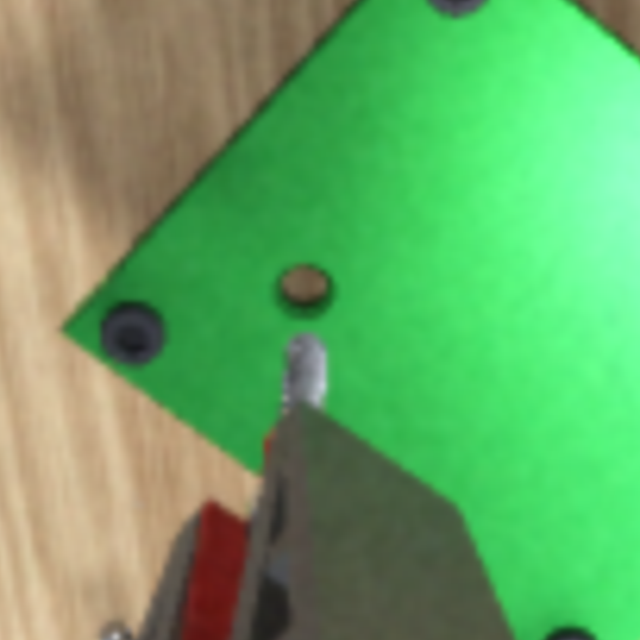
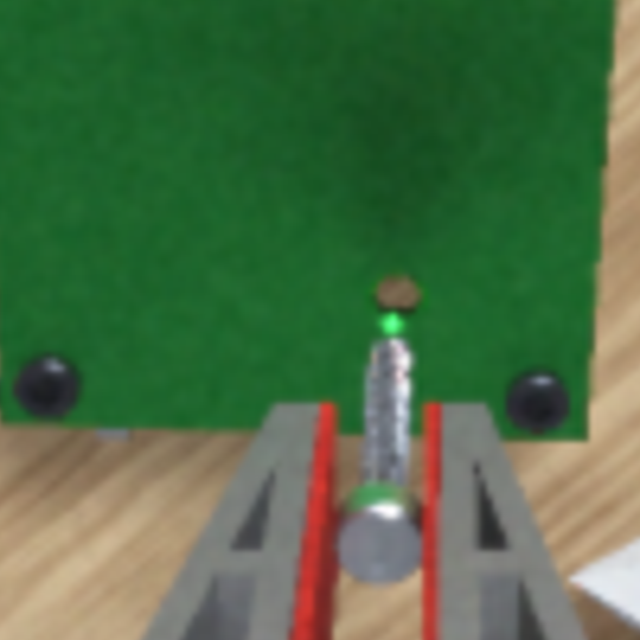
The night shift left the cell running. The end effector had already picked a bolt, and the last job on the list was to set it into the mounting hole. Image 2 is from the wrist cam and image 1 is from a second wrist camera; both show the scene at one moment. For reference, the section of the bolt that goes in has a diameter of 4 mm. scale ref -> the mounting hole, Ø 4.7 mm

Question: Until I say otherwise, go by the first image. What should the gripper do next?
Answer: Shift the bolt 0.7 mm to the left. Then guide it straight in.
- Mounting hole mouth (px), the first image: x=303, y=292
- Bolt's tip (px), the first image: x=306, y=349
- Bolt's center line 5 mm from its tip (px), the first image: x=304, y=375
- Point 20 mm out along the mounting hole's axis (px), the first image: x=295, y=394
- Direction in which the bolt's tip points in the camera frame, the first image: [0.00, -0.34, 0.94]
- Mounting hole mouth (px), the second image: x=397, y=302
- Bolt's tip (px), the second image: x=390, y=354
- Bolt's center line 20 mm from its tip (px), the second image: x=384, y=475
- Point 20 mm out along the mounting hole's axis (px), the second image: x=391, y=409
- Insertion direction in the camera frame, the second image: [0.00, -0.34, 0.94]
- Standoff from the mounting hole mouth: 11.4 mm
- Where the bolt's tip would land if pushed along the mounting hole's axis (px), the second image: x=394, y=296
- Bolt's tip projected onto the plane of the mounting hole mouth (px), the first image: x=310, y=293
